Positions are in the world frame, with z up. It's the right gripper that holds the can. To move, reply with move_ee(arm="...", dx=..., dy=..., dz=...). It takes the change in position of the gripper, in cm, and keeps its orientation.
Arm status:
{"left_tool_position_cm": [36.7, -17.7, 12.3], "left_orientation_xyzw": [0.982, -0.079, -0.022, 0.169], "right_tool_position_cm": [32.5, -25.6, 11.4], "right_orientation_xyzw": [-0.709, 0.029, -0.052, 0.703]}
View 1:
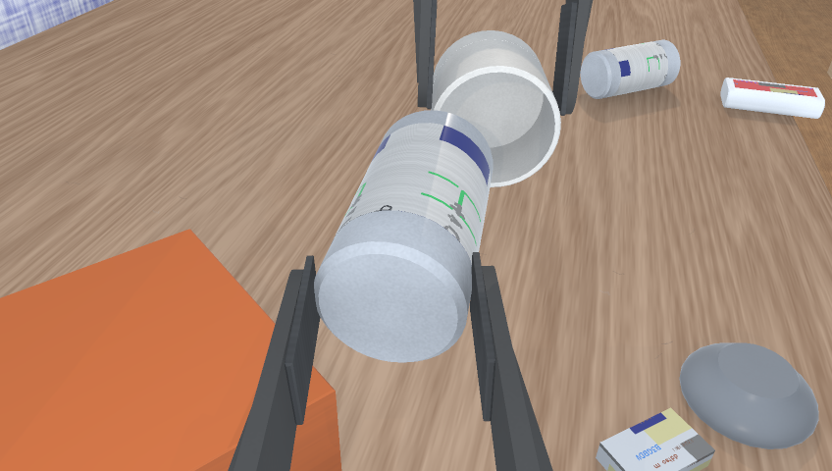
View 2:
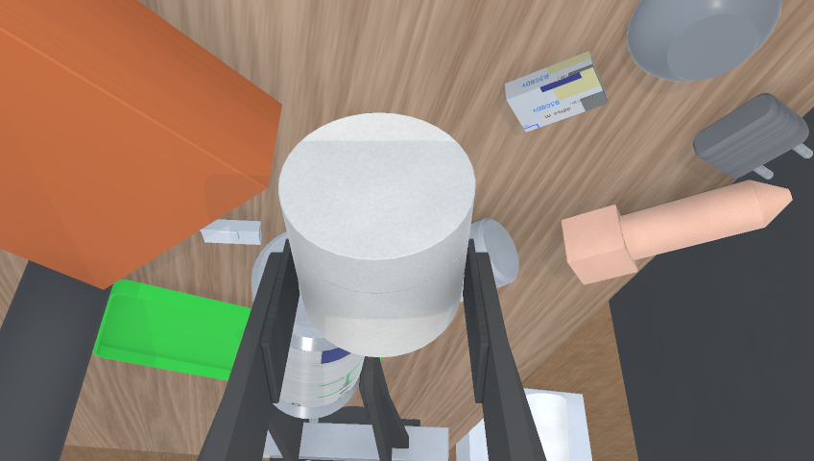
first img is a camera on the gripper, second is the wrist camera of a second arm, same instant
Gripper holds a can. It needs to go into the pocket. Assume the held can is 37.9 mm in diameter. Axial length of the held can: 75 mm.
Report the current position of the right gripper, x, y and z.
[32.5, -25.6, 11.4]
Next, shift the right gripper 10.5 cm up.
move_ee(arm="right", dx=0.0, dy=0.0, dz=10.5)
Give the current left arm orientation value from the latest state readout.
[0.982, -0.079, -0.022, 0.169]
